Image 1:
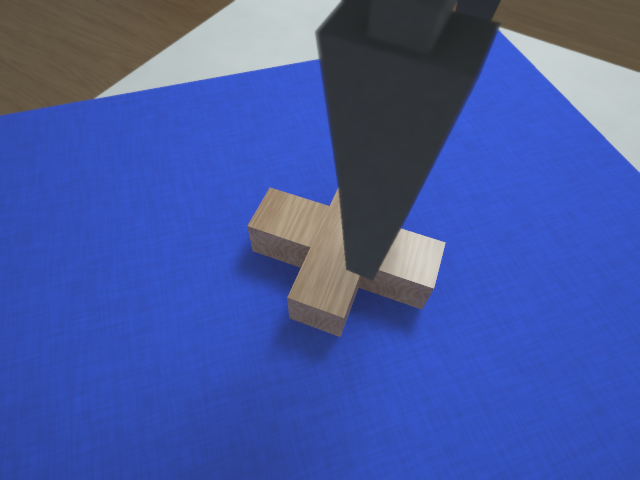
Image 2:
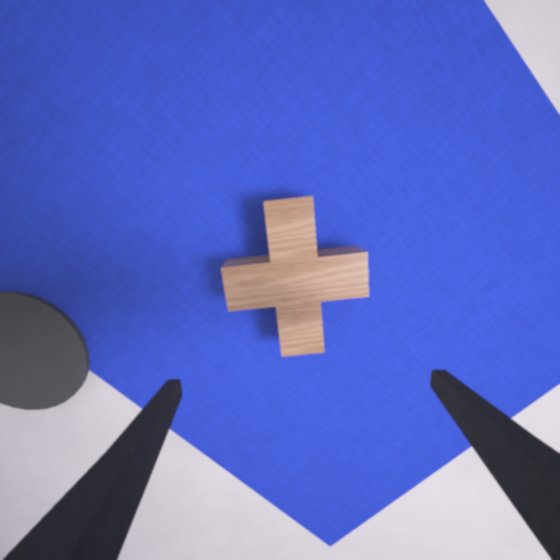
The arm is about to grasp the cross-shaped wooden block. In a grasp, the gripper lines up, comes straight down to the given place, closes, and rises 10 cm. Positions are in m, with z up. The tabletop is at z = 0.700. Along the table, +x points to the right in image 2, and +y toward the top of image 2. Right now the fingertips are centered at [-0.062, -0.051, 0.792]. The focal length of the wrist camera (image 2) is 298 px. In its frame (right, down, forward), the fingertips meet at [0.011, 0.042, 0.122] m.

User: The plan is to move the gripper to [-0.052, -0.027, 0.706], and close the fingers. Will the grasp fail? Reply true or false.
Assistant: true

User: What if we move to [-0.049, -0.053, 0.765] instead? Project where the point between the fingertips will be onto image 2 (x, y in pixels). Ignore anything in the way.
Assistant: [326, 351]

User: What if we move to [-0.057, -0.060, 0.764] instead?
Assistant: [309, 363]

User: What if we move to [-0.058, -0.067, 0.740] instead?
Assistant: [302, 353]

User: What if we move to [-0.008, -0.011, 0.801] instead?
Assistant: [467, 295]

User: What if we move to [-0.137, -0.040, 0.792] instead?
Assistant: [115, 359]
